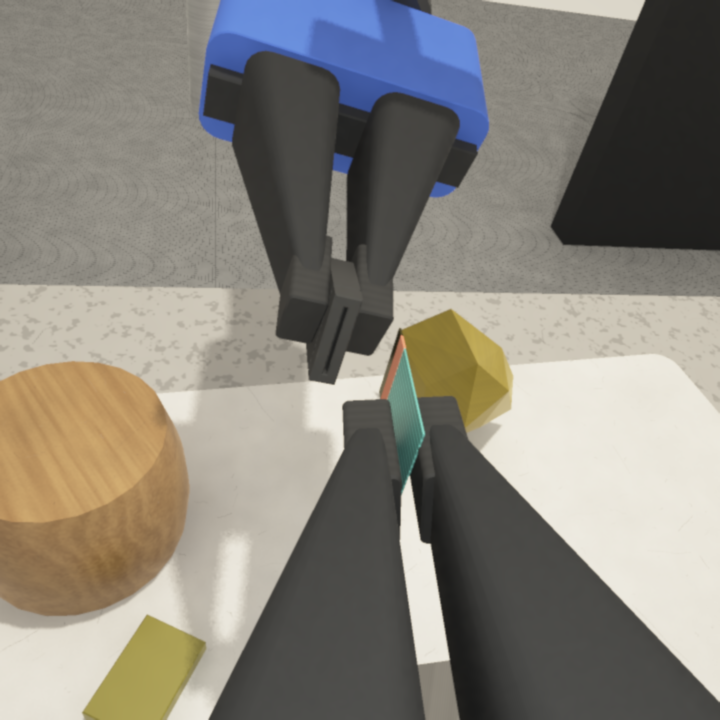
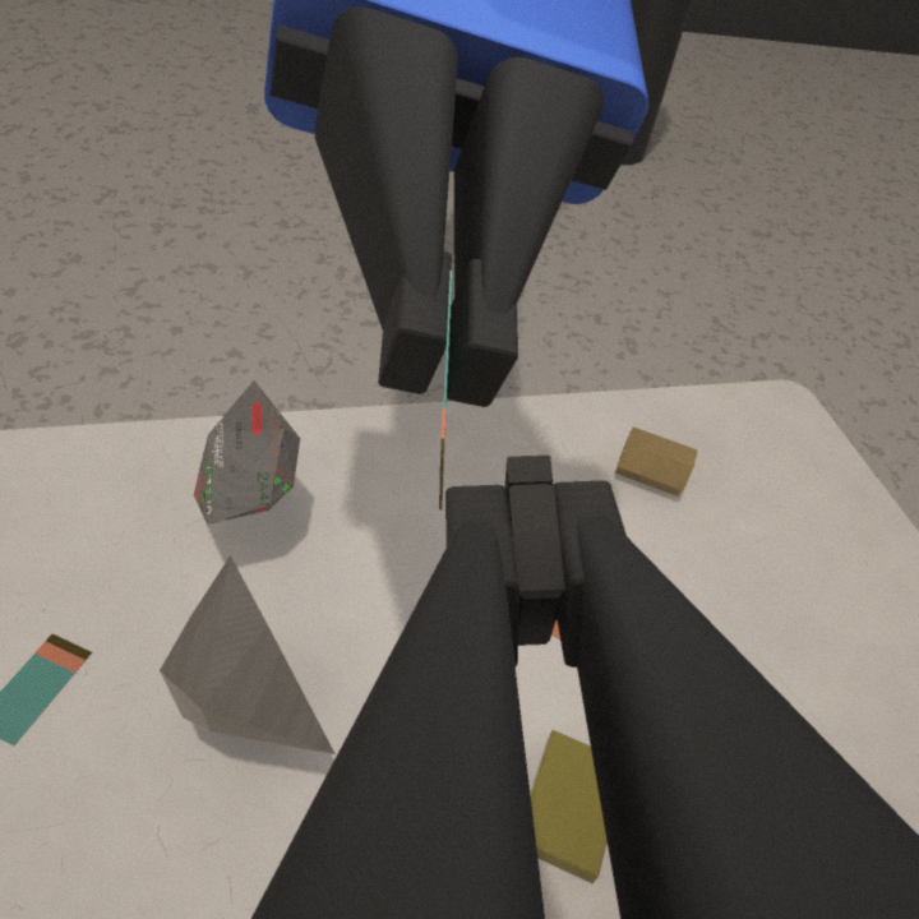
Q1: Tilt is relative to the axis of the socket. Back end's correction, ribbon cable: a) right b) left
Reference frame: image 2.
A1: b

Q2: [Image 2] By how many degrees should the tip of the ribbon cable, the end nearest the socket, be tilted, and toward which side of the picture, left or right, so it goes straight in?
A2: 3.9° to the right

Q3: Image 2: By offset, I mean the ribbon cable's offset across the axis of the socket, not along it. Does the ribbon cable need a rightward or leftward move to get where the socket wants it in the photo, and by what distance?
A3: Rightward, 15 mm
